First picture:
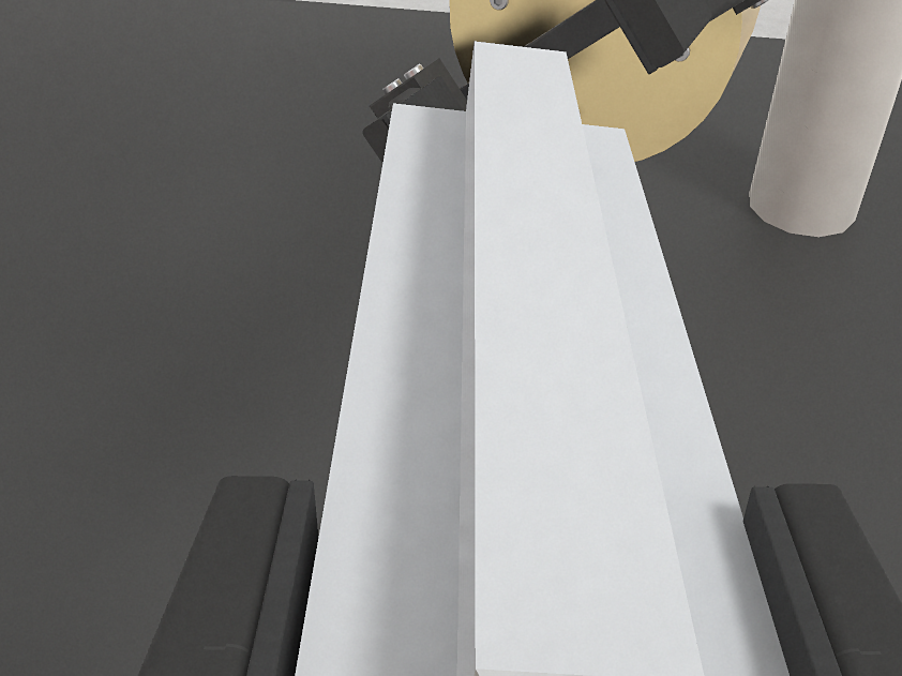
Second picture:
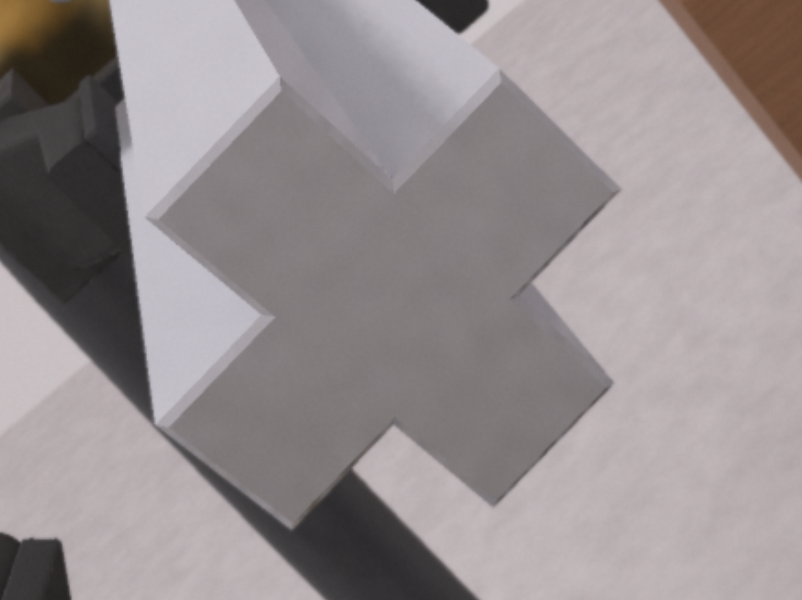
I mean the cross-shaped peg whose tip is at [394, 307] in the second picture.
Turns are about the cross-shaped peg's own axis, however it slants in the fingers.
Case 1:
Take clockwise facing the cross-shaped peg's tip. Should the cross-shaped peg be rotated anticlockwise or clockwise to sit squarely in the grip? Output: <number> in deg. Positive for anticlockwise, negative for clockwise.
-5
